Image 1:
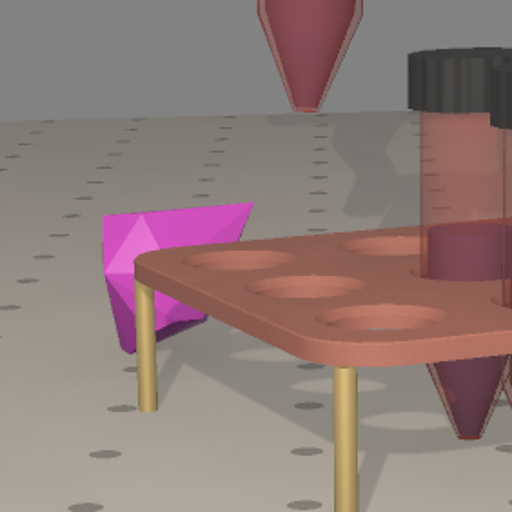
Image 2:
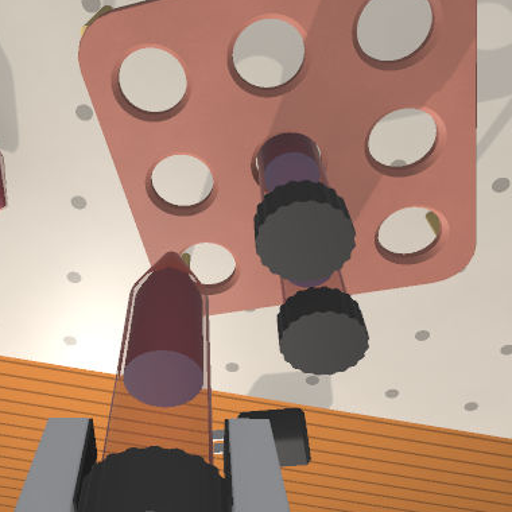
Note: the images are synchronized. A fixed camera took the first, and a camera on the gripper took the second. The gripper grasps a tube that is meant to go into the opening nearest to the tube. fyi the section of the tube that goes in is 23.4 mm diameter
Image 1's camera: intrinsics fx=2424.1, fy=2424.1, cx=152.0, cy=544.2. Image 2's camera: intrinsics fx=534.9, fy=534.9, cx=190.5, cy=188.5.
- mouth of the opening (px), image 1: [305, 286]
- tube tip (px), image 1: [306, 111]
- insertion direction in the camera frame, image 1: [0.03, 0.96, 0.28]
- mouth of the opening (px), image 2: [181, 185]
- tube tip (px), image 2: [171, 258]
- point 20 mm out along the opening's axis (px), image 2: [177, 212]
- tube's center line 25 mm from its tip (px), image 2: [168, 310]
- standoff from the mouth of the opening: 40.5 mm
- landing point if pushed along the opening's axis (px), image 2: [181, 196]
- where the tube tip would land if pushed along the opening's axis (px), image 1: [308, 290]
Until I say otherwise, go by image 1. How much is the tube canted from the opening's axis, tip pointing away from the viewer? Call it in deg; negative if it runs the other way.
-2
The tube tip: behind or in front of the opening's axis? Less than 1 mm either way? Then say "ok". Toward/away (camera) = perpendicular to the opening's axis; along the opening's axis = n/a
in front
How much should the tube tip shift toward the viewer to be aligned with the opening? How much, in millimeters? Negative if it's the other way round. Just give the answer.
-4.8
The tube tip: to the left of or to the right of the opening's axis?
right
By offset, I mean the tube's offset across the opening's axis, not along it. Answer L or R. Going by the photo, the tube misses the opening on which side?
R
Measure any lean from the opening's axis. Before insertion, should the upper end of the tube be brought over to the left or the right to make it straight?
left
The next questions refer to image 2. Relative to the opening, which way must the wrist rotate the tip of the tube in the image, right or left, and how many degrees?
Right, 3 degrees
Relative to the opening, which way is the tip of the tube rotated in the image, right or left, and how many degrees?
Left, 3 degrees
